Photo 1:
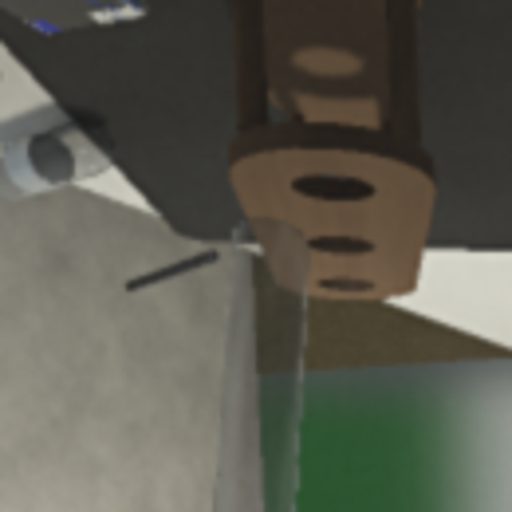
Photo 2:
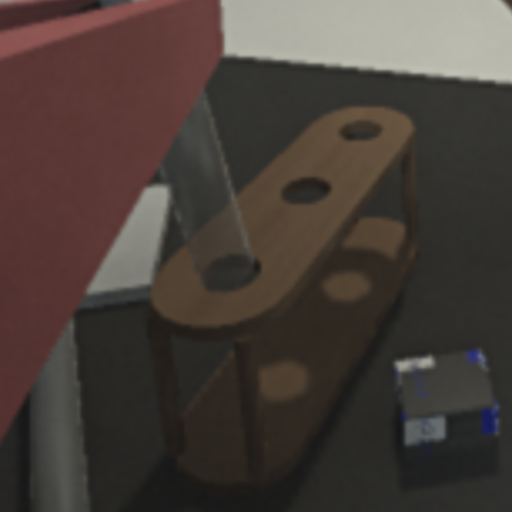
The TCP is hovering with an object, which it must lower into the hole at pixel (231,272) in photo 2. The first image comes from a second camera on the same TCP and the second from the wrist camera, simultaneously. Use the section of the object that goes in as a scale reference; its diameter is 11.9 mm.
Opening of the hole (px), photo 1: [333, 188]
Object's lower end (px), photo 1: [272, 236]
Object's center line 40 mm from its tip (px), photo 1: [257, 469]
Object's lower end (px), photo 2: [227, 271]
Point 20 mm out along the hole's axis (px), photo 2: [222, 201]
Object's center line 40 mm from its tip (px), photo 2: [185, 143]
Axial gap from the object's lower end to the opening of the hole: 13 mm
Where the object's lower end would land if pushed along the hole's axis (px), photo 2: [232, 318]
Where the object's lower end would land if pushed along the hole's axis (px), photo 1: [268, 156]

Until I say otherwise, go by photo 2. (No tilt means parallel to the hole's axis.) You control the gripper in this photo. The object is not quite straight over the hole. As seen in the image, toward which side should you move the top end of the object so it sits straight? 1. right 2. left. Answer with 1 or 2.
1

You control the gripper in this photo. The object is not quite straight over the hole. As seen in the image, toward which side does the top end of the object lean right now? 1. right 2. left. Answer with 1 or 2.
2

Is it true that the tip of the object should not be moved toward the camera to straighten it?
No

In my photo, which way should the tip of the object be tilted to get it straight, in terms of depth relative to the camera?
Toward the camera

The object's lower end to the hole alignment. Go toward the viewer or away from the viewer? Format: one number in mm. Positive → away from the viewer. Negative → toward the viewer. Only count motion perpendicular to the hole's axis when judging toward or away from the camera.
+17

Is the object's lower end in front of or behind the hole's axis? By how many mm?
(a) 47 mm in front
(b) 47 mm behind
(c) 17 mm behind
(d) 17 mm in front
d

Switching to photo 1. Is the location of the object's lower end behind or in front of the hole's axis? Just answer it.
In front

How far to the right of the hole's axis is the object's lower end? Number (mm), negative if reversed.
-10
